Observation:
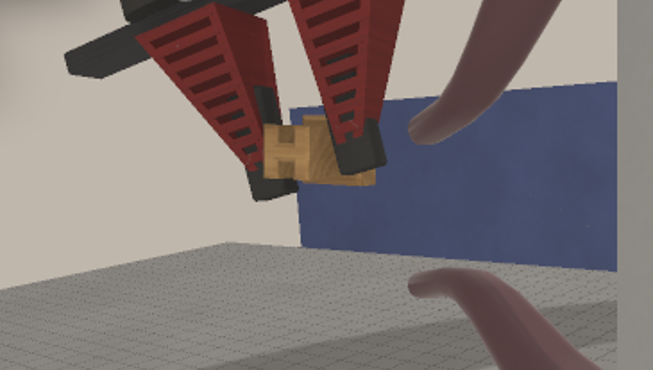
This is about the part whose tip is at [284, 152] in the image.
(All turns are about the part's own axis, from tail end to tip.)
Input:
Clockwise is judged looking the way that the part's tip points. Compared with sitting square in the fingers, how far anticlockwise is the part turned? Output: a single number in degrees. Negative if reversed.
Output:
18
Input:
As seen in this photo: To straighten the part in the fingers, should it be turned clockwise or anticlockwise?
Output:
anticlockwise
